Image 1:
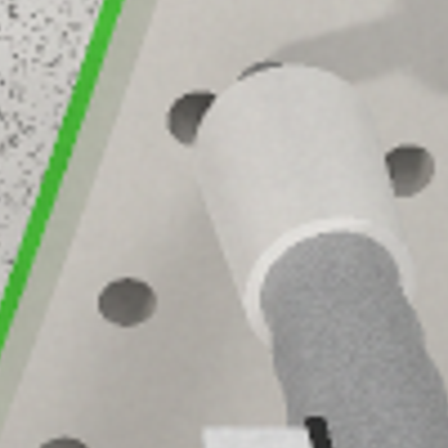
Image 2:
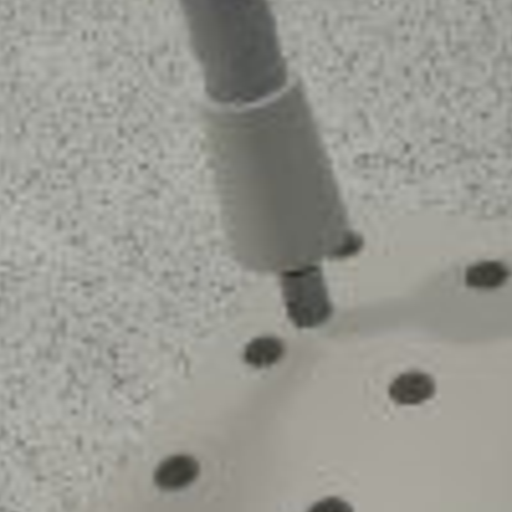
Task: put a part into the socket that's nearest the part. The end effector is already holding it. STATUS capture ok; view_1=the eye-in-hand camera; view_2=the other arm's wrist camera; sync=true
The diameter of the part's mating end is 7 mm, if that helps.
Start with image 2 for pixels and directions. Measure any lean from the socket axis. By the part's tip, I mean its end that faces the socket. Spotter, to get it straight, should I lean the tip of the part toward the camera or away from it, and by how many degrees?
Away from the camera, 2°

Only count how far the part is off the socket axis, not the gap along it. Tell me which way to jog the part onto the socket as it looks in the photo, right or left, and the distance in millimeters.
Left, 8.8 millimeters

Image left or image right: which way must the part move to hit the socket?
Image left

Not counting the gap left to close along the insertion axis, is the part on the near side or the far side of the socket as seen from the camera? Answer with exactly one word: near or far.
far
